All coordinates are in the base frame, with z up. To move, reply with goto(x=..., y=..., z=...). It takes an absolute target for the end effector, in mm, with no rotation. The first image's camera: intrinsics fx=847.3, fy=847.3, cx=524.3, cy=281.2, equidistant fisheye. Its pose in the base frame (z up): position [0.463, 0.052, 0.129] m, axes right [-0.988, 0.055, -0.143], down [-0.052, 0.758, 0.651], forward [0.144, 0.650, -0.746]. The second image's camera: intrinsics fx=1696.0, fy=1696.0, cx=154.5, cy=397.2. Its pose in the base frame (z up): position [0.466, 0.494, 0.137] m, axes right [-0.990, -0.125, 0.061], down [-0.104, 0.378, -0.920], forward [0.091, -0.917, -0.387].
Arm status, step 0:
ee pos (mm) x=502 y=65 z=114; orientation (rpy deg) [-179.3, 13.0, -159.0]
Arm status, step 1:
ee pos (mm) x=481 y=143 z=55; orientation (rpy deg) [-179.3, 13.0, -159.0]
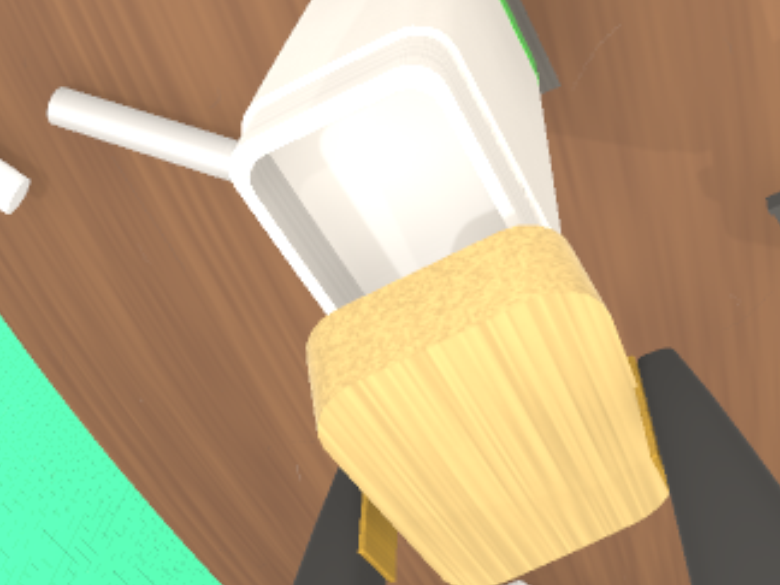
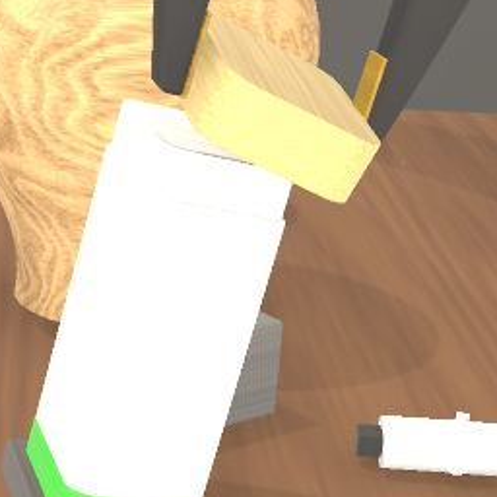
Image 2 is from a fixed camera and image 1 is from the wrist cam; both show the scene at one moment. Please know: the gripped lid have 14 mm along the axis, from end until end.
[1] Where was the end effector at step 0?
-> x=502 y=65 z=114
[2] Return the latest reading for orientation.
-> [-179.3, 13.0, -159.0]
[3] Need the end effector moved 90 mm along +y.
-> goto(x=481, y=233, z=55)
